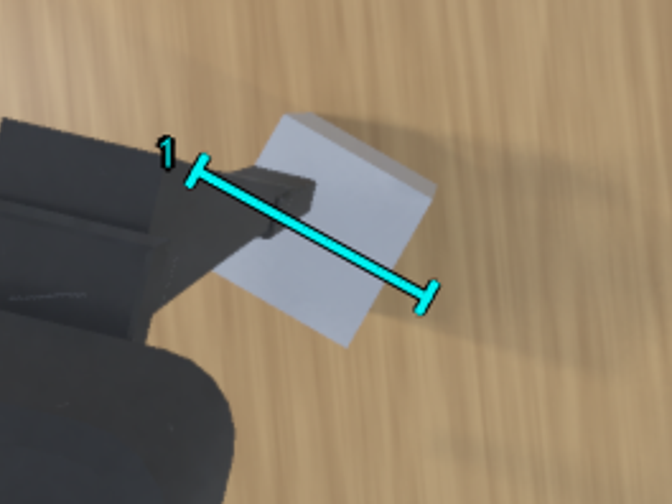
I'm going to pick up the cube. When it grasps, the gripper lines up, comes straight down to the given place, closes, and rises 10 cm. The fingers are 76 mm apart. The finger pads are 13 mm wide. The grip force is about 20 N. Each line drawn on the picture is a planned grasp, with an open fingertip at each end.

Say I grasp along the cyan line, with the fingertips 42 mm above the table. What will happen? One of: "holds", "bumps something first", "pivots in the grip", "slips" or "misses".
holds
